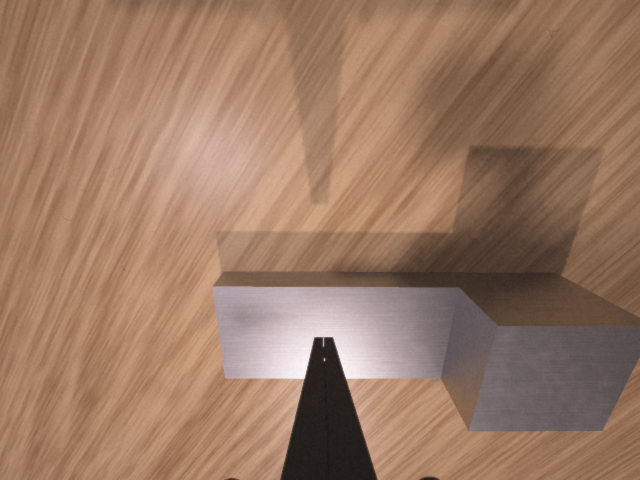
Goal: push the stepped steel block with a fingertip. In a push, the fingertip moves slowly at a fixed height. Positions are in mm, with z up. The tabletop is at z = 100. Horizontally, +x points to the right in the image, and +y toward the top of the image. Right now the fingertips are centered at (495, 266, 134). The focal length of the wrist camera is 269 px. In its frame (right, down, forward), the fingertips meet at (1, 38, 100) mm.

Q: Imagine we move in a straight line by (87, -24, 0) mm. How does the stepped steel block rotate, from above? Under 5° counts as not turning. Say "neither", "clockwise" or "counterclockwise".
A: neither

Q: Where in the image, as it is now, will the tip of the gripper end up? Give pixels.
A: (538, 387)

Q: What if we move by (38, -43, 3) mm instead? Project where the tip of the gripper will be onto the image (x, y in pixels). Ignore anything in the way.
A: (414, 429)
